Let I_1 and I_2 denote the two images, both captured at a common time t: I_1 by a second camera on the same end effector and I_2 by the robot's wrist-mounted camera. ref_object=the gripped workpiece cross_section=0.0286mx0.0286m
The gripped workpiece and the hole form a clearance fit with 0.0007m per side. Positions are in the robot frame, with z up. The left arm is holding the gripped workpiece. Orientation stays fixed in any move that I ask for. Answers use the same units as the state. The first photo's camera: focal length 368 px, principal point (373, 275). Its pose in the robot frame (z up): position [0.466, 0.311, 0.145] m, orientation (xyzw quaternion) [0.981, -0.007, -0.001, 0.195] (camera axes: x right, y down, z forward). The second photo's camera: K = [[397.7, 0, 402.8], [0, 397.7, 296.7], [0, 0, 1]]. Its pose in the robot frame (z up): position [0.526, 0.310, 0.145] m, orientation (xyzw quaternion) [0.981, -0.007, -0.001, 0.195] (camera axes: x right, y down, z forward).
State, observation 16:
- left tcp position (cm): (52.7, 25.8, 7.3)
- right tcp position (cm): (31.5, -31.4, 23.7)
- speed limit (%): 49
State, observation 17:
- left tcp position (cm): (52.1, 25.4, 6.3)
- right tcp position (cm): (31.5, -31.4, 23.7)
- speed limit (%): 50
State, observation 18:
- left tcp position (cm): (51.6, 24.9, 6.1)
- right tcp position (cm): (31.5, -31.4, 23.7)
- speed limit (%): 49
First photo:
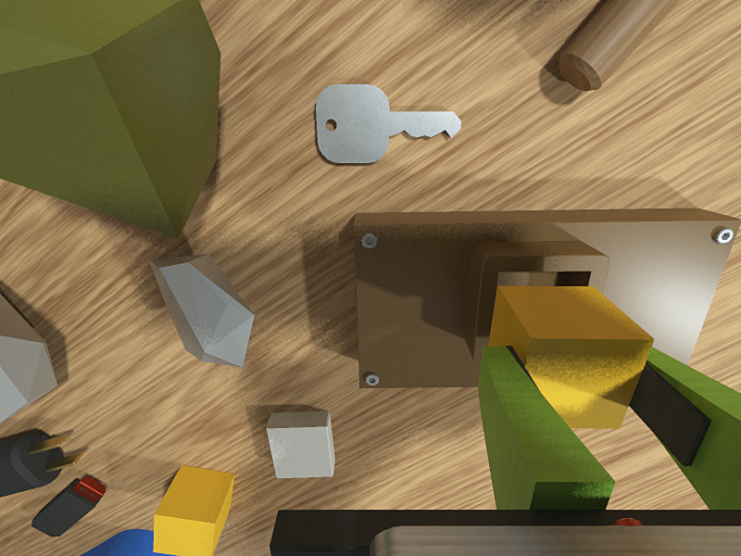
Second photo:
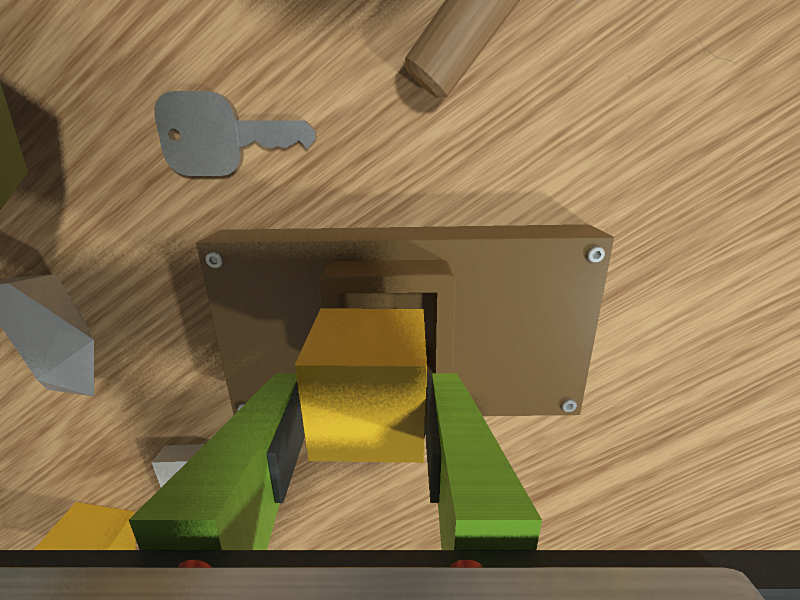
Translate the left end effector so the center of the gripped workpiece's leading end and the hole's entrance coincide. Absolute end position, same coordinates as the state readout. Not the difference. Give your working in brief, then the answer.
Now at (51.6, 24.9, 6.1)
Move by (0.4, 0.0, -0.9)
x: 51.6 + 0.4 = 52.0
y: 24.9 + 0.0 = 24.9
z: 6.1 - 0.9 = 5.2
Final answer: (52.0, 24.9, 5.2)
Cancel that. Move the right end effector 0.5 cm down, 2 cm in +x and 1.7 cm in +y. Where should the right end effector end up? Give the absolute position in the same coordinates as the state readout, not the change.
(33.5, -29.7, 23.2)
